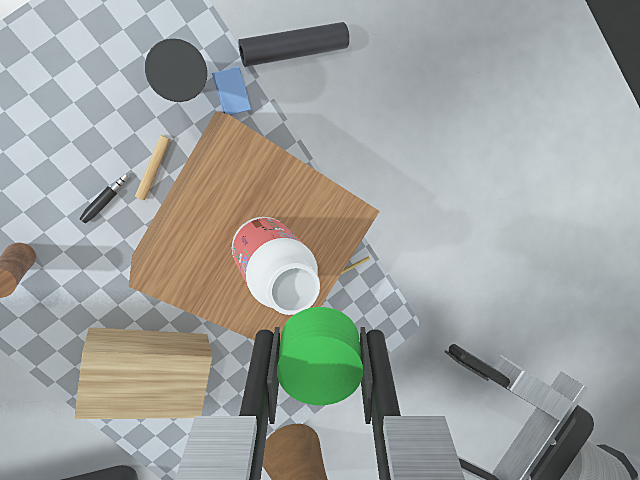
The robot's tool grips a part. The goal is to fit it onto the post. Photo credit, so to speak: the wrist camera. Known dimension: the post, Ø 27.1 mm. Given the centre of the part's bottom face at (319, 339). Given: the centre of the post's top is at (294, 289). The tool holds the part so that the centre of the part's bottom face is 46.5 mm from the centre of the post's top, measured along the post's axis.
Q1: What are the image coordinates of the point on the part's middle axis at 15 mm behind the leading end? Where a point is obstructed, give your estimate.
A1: (319, 364)
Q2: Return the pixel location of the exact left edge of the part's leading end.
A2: (280, 338)
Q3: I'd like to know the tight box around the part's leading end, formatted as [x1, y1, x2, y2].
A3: [281, 306, 359, 371]
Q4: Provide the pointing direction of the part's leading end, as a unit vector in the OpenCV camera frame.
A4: [0.00, -0.41, 0.91]
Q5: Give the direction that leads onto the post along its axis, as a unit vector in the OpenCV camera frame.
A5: [-0.32, -0.28, 0.91]
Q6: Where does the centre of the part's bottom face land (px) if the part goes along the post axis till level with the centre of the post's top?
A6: (289, 295)
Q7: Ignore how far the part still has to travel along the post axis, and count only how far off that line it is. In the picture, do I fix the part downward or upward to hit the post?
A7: Fix it upward in the picture.
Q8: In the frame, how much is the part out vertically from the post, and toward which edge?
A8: 3 mm, toward the bottom edge
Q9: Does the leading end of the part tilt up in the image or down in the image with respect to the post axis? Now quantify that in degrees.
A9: up, 7.3 degrees
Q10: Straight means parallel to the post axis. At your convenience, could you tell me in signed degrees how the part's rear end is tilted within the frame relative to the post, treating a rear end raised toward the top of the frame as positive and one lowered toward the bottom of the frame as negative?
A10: -7.3°
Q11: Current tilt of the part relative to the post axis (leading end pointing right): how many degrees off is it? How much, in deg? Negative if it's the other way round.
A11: +18.5
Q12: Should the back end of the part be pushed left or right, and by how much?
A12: Right, 18.5°
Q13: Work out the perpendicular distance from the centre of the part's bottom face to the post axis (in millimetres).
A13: 4 mm
